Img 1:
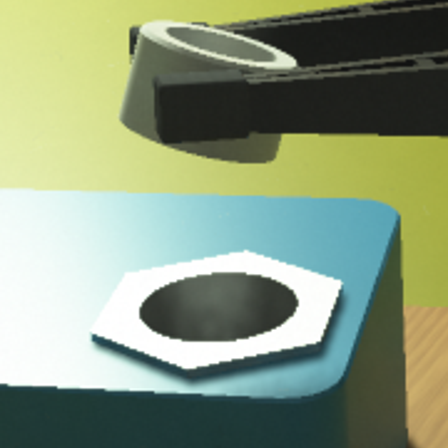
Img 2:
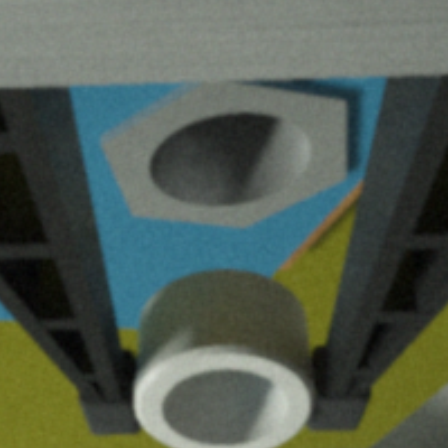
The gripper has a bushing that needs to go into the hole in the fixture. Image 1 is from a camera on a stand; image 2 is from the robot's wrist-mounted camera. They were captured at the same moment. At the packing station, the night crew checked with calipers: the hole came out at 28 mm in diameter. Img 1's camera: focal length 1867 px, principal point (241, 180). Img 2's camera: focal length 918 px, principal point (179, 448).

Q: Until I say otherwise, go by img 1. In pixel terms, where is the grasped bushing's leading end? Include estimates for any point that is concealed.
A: (197, 135)
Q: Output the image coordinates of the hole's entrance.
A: (218, 306)
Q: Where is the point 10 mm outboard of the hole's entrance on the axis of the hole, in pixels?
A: (214, 254)
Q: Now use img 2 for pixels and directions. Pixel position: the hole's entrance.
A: (229, 163)
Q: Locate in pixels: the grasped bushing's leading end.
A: (222, 330)
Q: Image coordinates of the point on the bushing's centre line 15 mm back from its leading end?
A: (224, 402)
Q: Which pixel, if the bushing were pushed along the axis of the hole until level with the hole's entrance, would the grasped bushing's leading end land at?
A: (205, 168)
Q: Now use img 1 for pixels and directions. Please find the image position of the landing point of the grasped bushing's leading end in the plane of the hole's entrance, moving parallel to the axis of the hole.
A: (210, 296)
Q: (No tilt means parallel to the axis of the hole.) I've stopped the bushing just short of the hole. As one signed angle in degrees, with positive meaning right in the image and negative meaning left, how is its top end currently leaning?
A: 18°
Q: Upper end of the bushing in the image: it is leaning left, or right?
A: right
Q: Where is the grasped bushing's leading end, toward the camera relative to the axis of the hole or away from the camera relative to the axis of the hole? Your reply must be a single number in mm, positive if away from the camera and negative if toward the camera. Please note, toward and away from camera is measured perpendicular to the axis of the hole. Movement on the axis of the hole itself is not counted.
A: 4
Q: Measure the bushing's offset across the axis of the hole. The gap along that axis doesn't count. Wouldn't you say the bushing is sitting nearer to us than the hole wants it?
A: No
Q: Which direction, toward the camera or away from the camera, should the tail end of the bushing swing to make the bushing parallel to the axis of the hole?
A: Toward
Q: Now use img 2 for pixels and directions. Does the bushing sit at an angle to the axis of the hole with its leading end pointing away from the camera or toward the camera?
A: Away
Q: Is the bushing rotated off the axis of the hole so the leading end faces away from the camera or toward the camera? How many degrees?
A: Away, 19°
